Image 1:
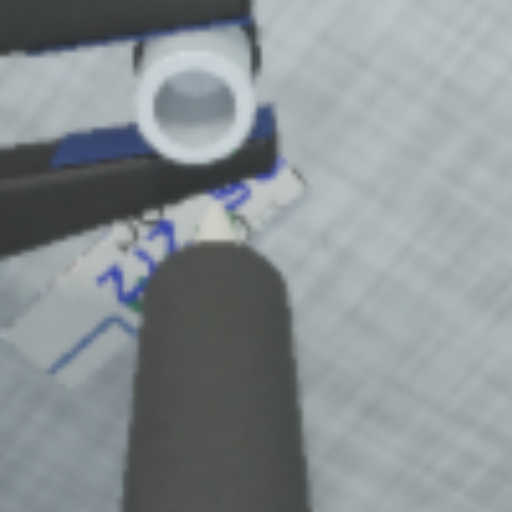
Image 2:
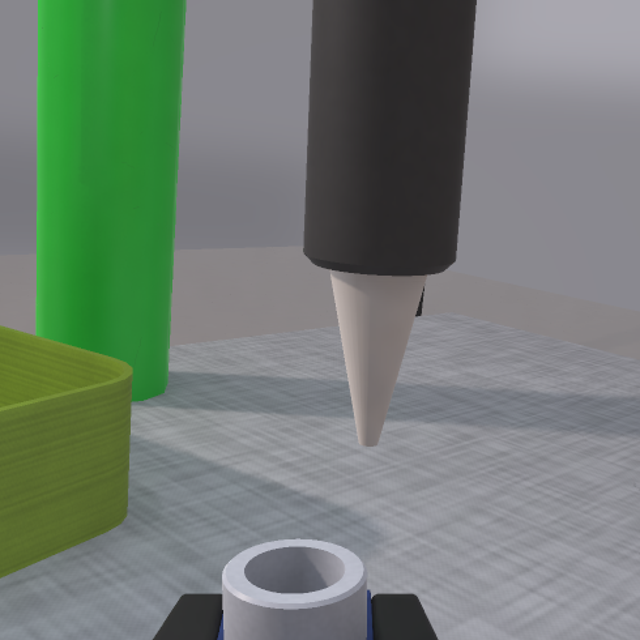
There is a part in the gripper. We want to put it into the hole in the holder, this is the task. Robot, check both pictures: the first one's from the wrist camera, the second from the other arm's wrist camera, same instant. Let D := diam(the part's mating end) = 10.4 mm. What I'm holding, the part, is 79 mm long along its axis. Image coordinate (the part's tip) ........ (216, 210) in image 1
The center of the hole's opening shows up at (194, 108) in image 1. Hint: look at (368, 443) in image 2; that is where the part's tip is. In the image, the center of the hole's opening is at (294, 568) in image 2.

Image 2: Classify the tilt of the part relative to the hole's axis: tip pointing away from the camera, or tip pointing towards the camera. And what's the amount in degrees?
Away, 1°
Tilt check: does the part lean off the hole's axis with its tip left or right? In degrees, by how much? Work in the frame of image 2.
Left, 3°
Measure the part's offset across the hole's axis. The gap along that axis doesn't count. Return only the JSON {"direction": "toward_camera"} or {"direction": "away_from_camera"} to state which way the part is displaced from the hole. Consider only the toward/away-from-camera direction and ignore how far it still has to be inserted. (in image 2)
{"direction": "away_from_camera"}
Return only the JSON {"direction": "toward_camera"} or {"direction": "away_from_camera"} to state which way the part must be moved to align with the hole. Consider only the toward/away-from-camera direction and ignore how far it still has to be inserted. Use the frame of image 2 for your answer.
{"direction": "toward_camera"}
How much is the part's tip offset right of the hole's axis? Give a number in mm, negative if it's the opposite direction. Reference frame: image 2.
8
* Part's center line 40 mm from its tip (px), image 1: (215, 428)
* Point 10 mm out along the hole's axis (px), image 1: (193, 138)
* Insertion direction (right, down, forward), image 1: [0.00, -0.24, 0.97]
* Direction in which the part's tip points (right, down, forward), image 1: [0.00, -0.29, 0.96]
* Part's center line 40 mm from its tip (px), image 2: (391, 55)
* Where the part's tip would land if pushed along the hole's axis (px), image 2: (367, 563)
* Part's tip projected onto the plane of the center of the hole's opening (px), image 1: (215, 162)
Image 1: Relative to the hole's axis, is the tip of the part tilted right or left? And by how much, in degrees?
0°
